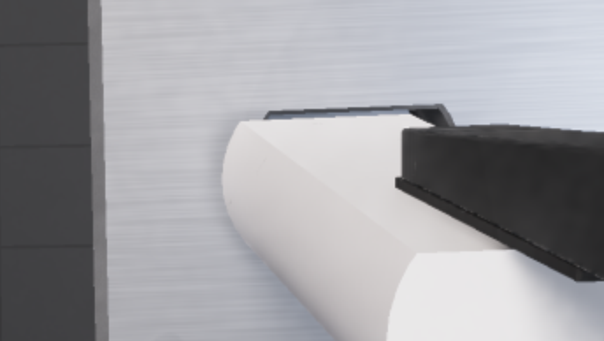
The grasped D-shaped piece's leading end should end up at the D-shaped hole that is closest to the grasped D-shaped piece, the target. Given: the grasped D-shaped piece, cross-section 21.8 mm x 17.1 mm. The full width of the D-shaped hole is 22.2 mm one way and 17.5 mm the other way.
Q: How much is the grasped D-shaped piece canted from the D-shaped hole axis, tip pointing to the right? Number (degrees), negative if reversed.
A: -1
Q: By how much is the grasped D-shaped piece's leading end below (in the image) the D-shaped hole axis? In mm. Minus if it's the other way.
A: 0.2
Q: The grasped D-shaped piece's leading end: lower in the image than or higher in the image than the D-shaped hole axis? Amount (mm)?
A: Lower, 0.2 mm
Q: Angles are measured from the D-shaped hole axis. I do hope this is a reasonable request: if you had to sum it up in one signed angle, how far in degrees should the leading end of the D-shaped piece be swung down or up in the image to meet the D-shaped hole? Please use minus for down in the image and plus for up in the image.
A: -4°
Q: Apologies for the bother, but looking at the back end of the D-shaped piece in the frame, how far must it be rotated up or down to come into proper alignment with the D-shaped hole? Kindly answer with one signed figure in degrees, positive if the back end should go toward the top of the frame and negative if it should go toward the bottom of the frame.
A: +4°
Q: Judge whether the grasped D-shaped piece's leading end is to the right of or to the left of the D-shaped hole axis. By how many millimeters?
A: Left, 4.0 mm
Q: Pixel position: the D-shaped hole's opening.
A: (355, 171)
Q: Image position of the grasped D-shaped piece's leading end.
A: (324, 175)
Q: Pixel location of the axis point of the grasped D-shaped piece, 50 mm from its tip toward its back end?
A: (462, 276)
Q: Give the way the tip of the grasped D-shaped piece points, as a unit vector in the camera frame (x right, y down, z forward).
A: [0.03, -0.22, 0.98]
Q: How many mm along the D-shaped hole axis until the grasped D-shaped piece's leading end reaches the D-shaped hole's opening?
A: Unclear from nearly end-on: roughly 0 to 9 mm. A look from the side would help.
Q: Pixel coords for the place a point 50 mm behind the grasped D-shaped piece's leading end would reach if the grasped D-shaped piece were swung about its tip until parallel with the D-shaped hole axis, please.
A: (457, 232)
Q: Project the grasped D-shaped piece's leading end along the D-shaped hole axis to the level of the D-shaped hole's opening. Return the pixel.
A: (318, 173)
